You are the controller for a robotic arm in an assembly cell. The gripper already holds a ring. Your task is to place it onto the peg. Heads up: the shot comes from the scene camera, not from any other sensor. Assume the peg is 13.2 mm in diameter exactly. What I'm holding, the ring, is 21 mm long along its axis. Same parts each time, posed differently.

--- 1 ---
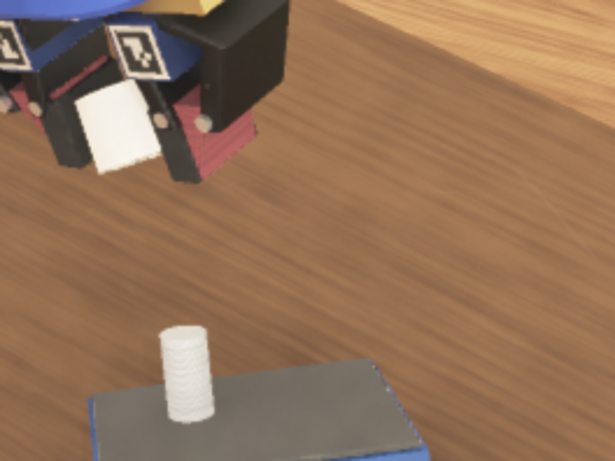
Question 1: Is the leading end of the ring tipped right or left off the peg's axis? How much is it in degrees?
12.2° right
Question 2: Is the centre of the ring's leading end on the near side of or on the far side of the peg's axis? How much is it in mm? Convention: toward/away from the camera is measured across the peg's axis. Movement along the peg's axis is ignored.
0.3 mm to the far side
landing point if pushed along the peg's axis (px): [175, 333]
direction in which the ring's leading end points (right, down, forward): [0.31, 0.95, 0.00]

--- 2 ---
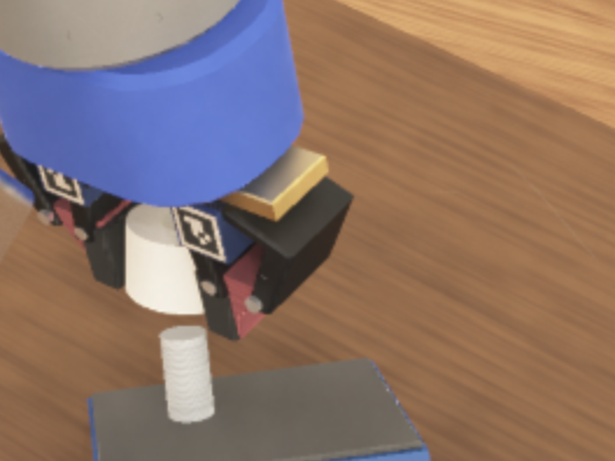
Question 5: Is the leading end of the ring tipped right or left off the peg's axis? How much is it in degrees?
6.4° left
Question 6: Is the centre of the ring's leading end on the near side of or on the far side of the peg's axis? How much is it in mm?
1.9 mm to the far side
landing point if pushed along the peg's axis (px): [189, 330]
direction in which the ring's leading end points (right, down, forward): [-0.02, 0.91, 0.40]

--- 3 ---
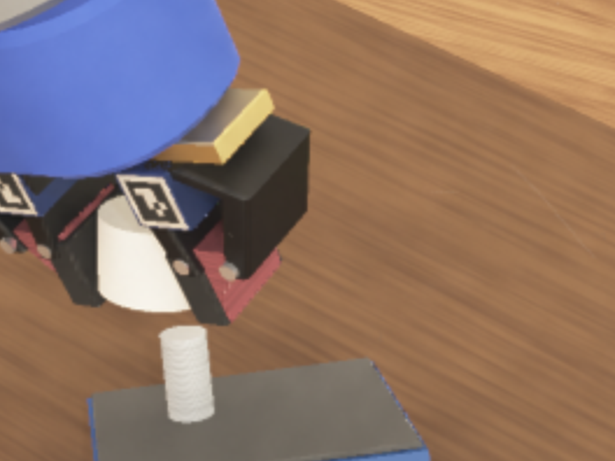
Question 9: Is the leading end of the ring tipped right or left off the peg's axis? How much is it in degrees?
6.2° left
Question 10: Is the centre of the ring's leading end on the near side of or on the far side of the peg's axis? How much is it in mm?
32.0 mm to the near side
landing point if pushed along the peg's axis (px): [171, 373]
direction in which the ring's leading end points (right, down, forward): [-0.01, 0.94, 0.33]

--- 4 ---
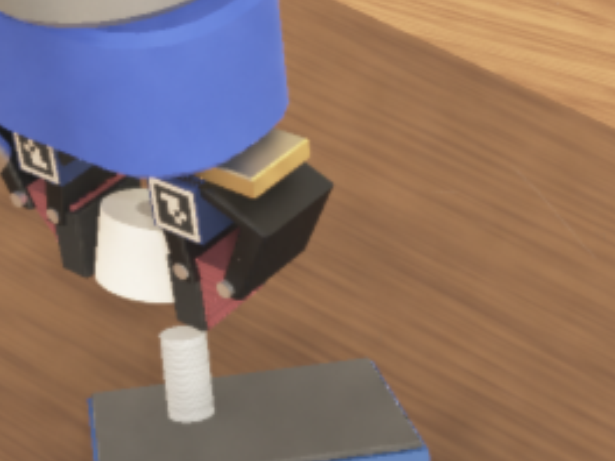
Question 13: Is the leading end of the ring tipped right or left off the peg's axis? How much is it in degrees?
10.7° left
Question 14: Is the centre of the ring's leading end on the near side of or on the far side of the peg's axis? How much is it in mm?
5.0 mm to the near side
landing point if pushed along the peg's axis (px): [161, 341]
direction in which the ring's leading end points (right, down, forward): [-0.09, 0.94, 0.34]

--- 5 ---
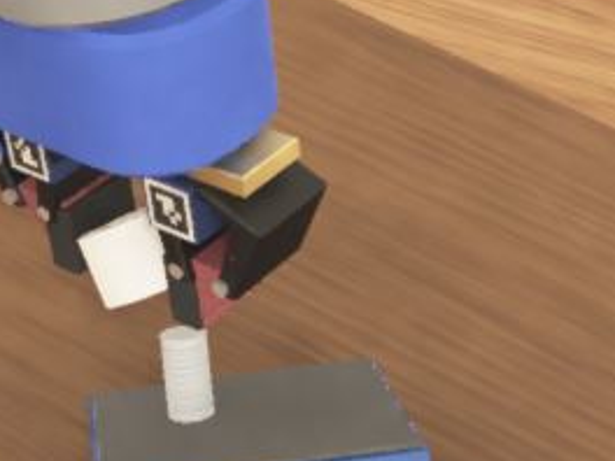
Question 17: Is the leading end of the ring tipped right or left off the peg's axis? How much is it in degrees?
16.8° right
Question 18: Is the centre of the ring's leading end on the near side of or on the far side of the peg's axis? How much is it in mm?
4.8 mm to the near side
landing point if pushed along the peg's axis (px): [167, 340]
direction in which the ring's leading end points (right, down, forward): [0.39, 0.92, 0.05]

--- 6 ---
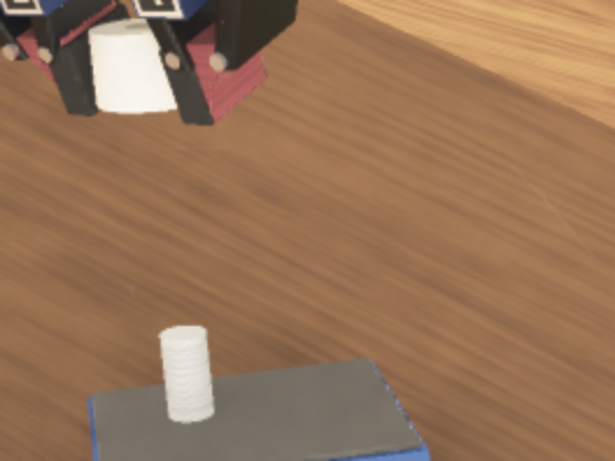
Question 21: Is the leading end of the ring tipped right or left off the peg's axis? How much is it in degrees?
0.0°
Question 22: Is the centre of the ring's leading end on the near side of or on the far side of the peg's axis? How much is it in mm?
0.0 mm
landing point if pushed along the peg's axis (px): [182, 333]
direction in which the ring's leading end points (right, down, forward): [0.10, 0.97, 0.24]

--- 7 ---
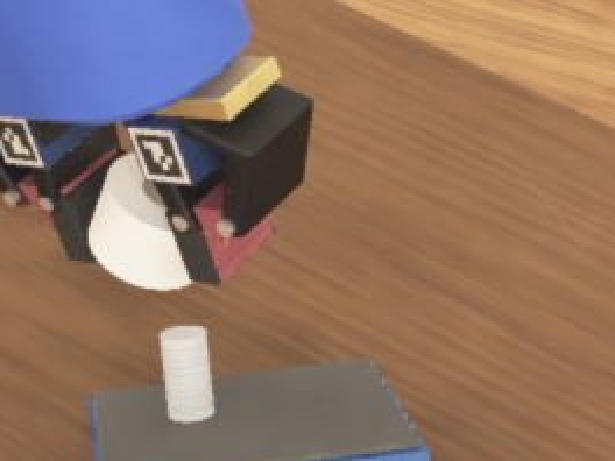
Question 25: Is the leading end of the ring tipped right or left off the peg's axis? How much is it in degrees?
20.5° left
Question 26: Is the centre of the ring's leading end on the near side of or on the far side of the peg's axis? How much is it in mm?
7.1 mm to the near side
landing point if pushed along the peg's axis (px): [157, 344]
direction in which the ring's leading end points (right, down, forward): [-0.28, 0.75, 0.60]

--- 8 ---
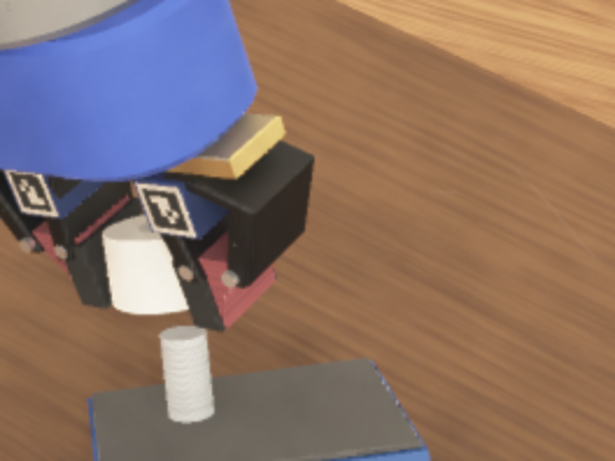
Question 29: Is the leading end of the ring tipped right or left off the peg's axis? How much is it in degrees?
1.7° right
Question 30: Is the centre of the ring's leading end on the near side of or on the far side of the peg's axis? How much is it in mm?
0.3 mm to the near side
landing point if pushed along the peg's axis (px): [175, 334]
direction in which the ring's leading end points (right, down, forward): [0.13, 0.97, 0.21]
